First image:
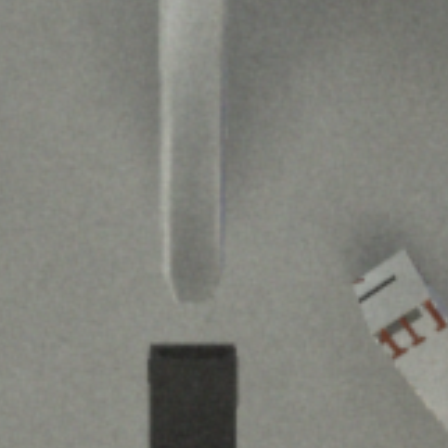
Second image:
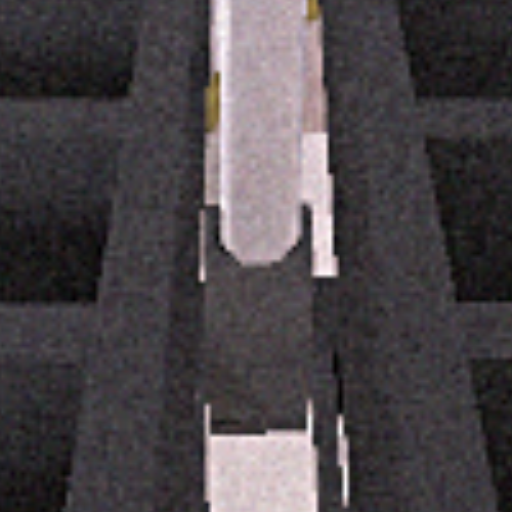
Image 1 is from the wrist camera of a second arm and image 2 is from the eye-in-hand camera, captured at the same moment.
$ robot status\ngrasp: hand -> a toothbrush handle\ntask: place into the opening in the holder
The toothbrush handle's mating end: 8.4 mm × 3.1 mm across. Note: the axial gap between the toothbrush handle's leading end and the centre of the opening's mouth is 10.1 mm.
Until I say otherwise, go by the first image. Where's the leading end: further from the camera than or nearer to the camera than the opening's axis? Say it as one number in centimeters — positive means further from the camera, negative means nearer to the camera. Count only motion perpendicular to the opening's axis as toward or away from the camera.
-0.8

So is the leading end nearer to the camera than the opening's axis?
Yes

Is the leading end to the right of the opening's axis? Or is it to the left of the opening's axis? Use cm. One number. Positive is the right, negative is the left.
0.0

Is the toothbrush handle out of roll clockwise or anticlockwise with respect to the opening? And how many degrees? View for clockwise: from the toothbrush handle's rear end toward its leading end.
3° anticlockwise
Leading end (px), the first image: (192, 300)
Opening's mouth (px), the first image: (192, 352)
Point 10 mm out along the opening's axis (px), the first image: (192, 286)
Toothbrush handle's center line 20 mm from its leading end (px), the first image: (193, 148)
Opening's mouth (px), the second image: (258, 235)
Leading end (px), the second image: (260, 254)
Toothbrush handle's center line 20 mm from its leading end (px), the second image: (261, 149)
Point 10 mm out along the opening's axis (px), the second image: (258, 187)
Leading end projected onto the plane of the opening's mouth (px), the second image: (260, 302)
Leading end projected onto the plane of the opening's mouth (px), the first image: (192, 371)
